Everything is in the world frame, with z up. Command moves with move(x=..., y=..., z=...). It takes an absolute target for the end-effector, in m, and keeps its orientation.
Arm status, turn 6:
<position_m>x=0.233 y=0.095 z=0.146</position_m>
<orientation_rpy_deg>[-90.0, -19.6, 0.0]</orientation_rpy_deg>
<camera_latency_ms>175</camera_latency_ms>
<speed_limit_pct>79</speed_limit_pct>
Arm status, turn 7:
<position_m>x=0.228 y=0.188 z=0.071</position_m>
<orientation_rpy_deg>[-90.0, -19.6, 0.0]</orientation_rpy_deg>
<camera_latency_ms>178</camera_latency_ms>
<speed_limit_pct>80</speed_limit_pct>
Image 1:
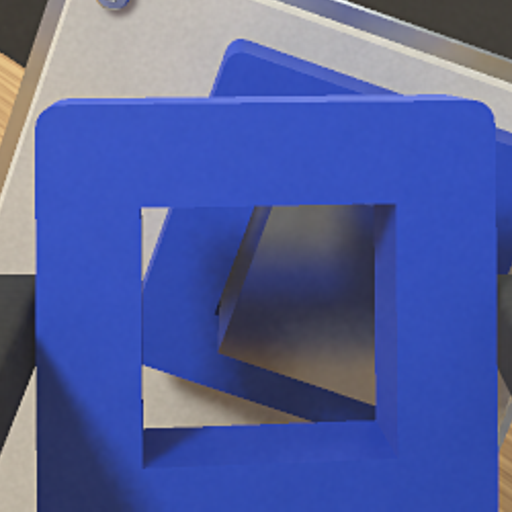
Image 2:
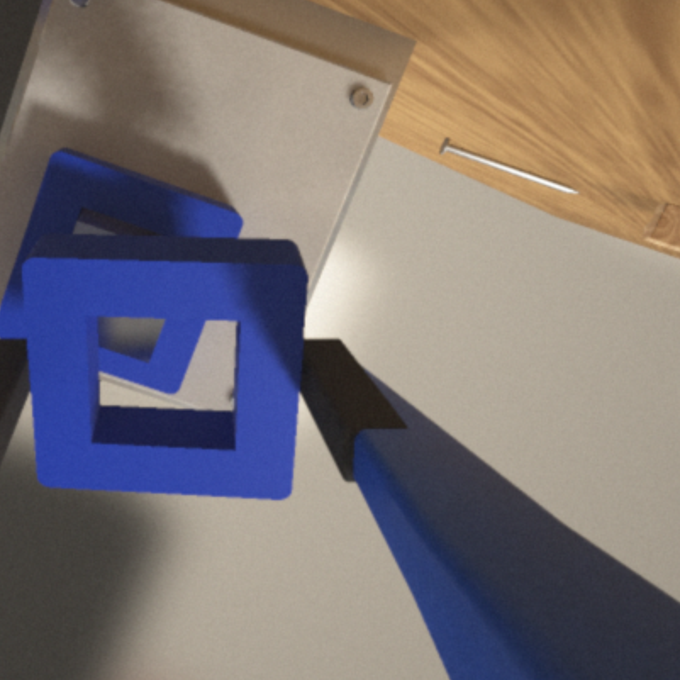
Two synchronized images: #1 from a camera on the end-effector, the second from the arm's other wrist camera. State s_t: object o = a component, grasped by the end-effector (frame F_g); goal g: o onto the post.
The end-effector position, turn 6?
x=0.233 y=0.095 z=0.146
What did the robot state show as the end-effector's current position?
x=0.228 y=0.188 z=0.071
